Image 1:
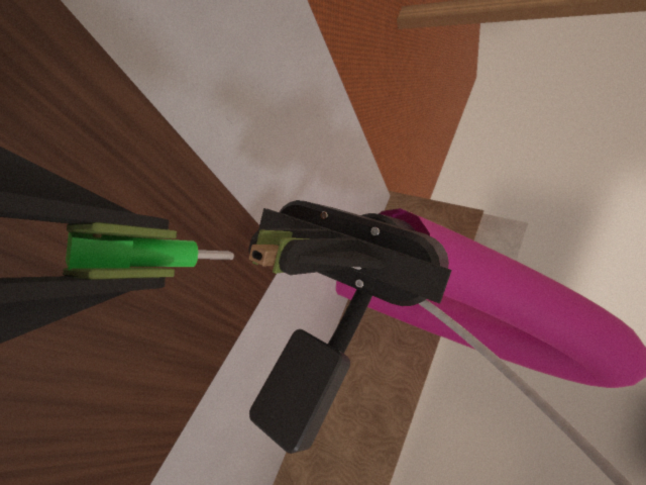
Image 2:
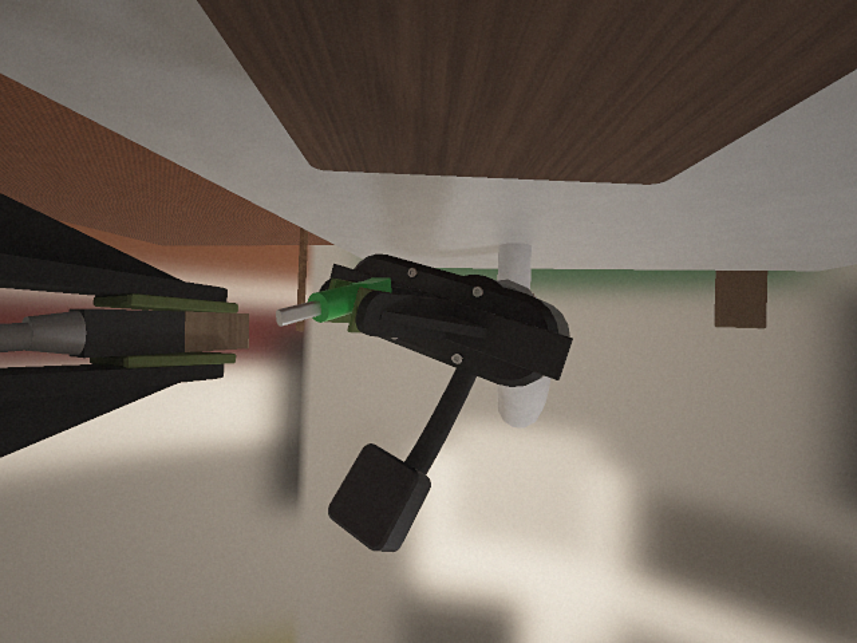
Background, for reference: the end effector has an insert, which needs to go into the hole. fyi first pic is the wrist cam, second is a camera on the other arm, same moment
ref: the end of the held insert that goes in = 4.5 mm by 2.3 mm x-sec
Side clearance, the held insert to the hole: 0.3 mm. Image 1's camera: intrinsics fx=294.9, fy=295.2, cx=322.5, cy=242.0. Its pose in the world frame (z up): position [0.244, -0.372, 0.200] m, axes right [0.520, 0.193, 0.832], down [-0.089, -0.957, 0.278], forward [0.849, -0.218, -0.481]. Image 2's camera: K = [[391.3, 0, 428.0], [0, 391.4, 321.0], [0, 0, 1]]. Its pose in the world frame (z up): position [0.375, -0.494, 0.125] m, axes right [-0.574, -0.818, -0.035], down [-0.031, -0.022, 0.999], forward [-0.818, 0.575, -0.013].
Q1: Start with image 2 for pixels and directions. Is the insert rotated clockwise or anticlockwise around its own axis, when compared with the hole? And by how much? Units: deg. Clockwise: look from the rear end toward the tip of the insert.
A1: anticlockwise, 4 deg
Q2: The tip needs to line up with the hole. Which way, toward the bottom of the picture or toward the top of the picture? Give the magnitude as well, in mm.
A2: down, 3.2 mm
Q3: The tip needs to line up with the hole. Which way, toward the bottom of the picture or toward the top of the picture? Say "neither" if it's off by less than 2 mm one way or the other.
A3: down
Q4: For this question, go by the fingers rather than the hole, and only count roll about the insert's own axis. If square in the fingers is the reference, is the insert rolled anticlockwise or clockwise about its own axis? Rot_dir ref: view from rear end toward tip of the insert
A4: clockwise
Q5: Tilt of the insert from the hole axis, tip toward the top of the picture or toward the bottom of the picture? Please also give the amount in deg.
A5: down, 13 deg
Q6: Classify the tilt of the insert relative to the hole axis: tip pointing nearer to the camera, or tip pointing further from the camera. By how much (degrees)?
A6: further, 1 deg
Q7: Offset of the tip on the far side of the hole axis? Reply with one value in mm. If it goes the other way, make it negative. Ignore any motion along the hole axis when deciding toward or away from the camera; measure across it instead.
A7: -0.9
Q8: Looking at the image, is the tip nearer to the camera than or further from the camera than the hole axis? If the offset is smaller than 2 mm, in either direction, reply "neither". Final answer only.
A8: neither
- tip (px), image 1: (230, 255)
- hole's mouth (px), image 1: (257, 255)
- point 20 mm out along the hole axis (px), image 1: (213, 256)
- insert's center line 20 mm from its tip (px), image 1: (171, 253)
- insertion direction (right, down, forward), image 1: [0.51, 0.01, 0.86]
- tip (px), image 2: (279, 318)
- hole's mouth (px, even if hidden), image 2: (242, 330)
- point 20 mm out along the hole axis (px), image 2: (307, 330)
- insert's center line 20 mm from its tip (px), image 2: (333, 303)
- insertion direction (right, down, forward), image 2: [-0.49, -0.01, -0.87]
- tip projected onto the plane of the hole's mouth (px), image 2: (244, 317)
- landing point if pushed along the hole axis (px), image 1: (250, 254)
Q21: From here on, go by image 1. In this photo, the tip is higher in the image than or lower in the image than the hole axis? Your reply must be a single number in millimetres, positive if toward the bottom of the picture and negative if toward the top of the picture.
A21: -0.3
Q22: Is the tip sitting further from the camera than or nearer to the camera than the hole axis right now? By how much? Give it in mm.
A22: further, 3.3 mm
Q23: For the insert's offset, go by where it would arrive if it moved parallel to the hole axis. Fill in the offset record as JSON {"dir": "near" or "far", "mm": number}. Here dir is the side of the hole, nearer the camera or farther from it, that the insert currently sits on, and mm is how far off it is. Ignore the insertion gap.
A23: {"dir": "far", "mm": 3.3}
